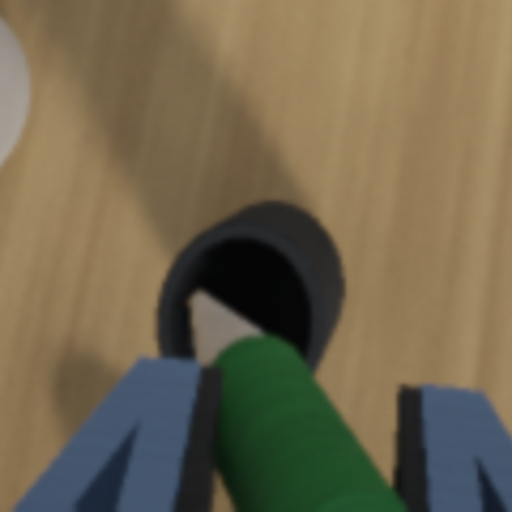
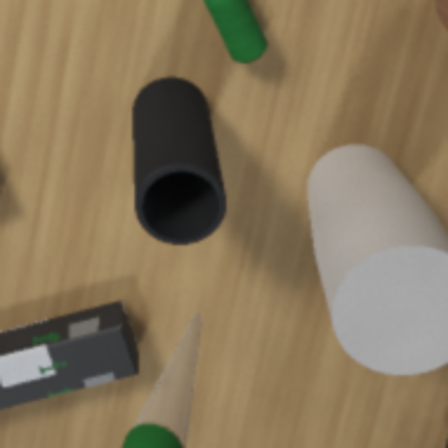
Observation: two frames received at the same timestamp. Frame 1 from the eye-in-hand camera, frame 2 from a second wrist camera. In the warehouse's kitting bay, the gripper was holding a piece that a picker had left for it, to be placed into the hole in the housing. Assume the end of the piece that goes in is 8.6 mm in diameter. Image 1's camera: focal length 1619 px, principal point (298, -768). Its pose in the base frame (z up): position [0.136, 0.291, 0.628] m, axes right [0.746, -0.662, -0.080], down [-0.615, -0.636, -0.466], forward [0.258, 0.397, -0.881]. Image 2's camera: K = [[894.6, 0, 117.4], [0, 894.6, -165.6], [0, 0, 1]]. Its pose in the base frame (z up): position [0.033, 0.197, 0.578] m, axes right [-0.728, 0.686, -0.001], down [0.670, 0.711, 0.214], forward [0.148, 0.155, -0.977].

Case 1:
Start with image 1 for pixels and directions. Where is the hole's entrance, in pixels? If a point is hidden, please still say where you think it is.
(240, 321)
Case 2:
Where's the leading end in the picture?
(199, 302)
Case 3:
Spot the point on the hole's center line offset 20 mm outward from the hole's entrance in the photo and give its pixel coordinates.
(218, 346)
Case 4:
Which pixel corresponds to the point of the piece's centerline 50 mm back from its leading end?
(299, 481)
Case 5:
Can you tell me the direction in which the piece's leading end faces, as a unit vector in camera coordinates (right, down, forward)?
[-0.20, 0.35, 0.91]
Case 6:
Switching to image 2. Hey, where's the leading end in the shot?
(197, 317)
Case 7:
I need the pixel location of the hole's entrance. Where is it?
(180, 205)
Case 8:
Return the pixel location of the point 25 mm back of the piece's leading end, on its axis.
(166, 418)
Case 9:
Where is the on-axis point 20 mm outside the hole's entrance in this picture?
(187, 272)
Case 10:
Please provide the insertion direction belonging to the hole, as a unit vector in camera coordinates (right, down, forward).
[0.00, -0.21, 0.98]
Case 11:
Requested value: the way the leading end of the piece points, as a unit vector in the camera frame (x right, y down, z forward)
[0.28, -0.10, 0.96]
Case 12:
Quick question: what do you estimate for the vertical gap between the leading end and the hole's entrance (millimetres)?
26.4 mm
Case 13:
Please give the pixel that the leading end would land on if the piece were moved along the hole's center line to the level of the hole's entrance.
(186, 224)
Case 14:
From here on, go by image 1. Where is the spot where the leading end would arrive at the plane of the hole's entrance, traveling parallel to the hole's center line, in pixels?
(230, 275)
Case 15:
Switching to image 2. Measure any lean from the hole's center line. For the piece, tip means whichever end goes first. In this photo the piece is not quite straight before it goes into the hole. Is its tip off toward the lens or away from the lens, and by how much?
Away from the lens, 8°
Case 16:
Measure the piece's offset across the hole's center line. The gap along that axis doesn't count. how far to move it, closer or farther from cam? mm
closer, 4.4 mm
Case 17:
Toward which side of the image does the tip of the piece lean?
Right
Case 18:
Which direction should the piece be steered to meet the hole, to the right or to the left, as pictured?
It should be steered to the left.
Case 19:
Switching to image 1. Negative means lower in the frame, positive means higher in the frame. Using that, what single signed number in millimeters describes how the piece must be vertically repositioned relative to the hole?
-4.3 mm
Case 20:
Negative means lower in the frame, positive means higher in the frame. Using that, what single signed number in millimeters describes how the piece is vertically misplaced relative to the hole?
+4.3 mm
